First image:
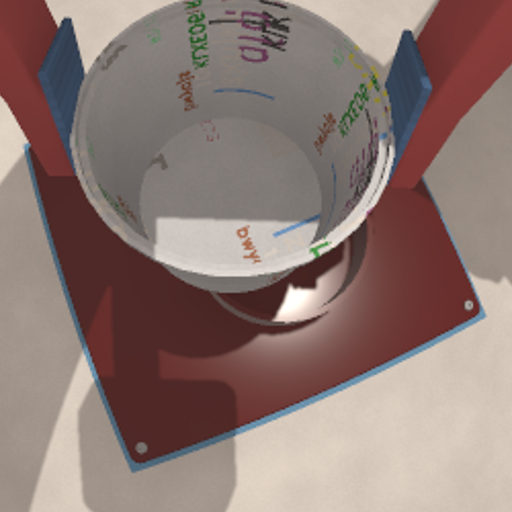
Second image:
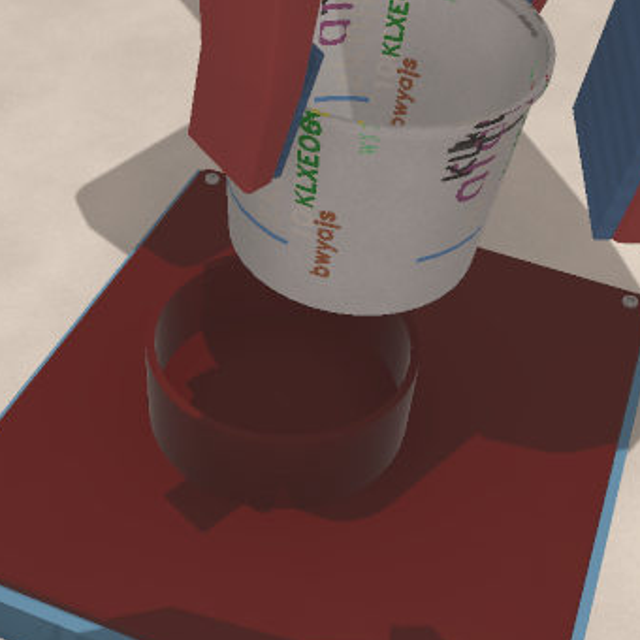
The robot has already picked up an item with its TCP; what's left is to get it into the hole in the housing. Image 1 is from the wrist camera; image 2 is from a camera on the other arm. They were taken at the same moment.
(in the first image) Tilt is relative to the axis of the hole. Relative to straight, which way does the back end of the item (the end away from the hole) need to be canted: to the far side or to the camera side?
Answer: Camera side
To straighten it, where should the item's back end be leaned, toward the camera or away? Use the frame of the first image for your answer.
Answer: It should be leaned toward the camera.
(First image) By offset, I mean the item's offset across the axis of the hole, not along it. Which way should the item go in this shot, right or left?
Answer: It should go right.
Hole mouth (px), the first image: (283, 227)
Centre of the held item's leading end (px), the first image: (230, 198)
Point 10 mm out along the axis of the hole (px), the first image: (286, 219)
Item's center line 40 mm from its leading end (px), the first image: (233, 127)
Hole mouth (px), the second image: (283, 337)
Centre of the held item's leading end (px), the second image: (351, 227)
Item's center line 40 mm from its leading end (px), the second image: (378, 57)
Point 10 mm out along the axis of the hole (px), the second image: (285, 304)
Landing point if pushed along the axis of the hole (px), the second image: (341, 307)
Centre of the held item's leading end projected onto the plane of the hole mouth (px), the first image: (230, 221)
